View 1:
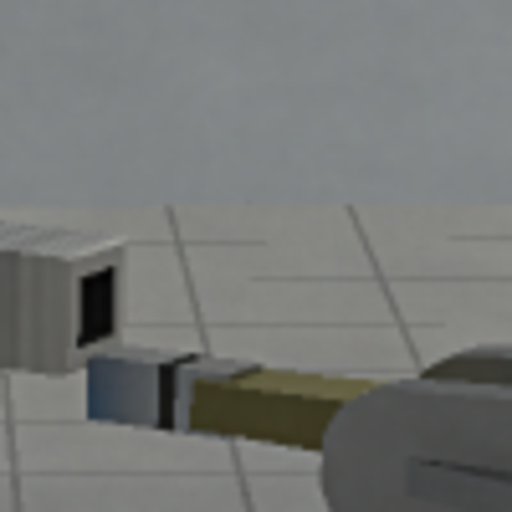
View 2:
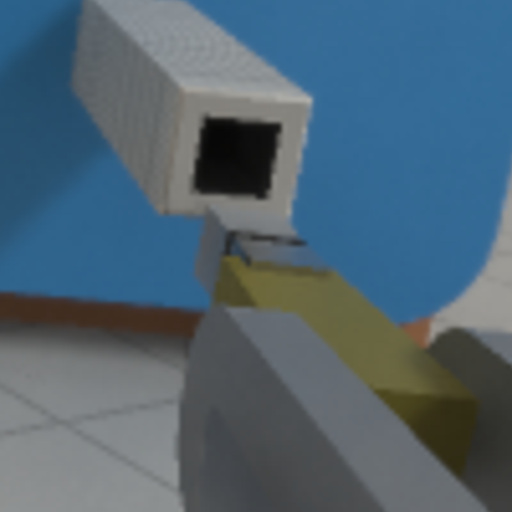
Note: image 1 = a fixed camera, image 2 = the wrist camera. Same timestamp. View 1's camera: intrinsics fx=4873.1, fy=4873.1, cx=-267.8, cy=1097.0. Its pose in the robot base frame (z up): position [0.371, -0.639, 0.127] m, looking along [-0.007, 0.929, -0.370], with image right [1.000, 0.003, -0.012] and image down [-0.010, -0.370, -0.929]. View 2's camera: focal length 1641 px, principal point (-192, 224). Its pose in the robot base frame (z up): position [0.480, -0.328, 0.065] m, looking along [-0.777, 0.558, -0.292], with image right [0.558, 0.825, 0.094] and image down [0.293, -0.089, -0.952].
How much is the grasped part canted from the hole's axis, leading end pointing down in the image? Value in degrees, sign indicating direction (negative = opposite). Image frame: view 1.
0

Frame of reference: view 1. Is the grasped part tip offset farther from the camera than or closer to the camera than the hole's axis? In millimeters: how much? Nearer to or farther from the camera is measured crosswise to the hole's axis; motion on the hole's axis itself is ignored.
farther, 2.7 mm

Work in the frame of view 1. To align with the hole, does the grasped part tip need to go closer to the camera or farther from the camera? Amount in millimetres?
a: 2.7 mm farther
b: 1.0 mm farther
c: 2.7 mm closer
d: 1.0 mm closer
c

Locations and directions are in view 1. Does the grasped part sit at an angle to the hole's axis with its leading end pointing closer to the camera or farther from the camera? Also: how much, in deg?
0°

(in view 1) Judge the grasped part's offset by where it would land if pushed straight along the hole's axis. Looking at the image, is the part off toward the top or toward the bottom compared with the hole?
It's off toward the bottom of the image.

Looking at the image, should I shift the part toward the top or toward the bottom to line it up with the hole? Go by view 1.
Shift it toward the top of the image.
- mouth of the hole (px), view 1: (96, 306)
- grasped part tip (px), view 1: (103, 381)
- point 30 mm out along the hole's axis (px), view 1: (414, 349)
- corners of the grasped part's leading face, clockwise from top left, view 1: (87, 354), (120, 344), (118, 408), (85, 419)
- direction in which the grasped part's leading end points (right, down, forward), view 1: [-0.82, -0.20, 0.53]
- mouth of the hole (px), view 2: (235, 158)
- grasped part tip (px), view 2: (234, 242)
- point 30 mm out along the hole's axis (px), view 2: (359, 287)
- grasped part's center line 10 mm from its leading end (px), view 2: (268, 284)
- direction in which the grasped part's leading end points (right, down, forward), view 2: [0.01, -0.29, 0.96]
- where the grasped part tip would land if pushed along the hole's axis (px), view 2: (234, 241)
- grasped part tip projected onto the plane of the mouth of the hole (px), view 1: (101, 381)
